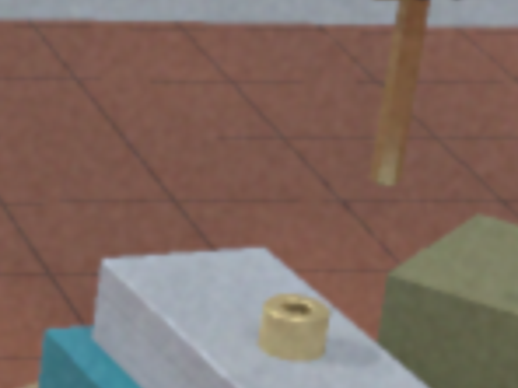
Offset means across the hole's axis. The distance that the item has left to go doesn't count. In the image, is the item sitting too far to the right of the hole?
Yes
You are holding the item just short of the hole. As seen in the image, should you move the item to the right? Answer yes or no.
No
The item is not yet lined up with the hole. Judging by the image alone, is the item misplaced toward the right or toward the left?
Toward the right
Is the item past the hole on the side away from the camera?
Yes
